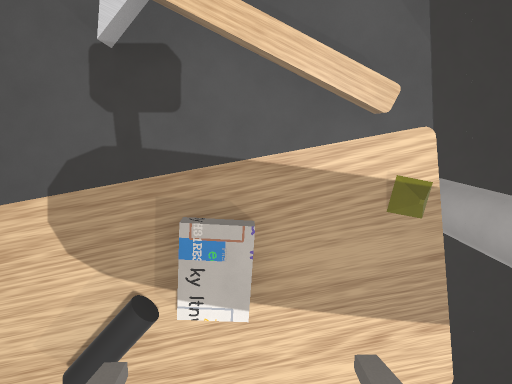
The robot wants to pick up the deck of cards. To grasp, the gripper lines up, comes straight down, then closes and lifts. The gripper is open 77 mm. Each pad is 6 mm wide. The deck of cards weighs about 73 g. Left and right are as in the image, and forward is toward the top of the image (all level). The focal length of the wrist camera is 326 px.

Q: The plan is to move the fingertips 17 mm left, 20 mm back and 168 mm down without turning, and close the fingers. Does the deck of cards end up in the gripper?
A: Yes.

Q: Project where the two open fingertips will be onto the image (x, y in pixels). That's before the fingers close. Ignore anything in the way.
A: (176, 247) and (266, 245)

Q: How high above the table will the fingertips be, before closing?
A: 8 mm

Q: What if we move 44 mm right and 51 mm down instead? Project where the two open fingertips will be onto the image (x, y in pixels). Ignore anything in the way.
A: (253, 291) and (406, 287)

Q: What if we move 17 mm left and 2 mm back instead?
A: (77, 374) and (306, 367)

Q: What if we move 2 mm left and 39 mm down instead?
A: (152, 306) and (321, 302)

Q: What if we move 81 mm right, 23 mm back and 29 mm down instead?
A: (338, 360) and (504, 354)
